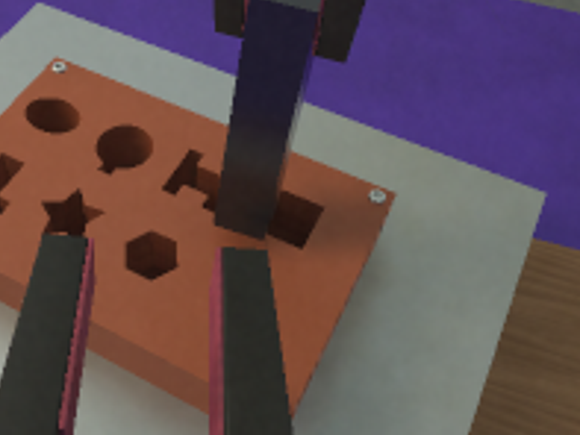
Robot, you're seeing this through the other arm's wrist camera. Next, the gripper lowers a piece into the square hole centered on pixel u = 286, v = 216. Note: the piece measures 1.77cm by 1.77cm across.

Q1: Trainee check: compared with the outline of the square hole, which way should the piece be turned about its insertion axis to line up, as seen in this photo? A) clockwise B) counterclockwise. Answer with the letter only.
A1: A
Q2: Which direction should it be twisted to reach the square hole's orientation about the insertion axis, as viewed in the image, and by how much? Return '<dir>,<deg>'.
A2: clockwise,8
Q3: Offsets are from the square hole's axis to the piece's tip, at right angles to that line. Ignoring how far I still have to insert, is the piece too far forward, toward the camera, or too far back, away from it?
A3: It's too far forward.
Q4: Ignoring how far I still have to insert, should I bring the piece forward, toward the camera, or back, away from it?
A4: I should bring it back.
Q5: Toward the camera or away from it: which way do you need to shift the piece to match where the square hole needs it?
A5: Away
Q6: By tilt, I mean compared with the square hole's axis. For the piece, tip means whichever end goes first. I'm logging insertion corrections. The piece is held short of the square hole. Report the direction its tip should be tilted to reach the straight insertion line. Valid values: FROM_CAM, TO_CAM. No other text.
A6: FROM_CAM
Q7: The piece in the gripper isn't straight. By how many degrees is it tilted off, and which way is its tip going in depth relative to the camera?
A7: 8°, tip toward the camera
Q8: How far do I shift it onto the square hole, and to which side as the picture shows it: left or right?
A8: 13.9 mm to the right
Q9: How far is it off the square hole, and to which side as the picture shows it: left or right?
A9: 13.9 mm to the left
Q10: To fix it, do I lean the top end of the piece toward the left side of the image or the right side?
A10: Left side
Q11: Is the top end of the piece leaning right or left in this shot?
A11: Right.
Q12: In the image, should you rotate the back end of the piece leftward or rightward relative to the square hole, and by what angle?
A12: Leftward, 3°
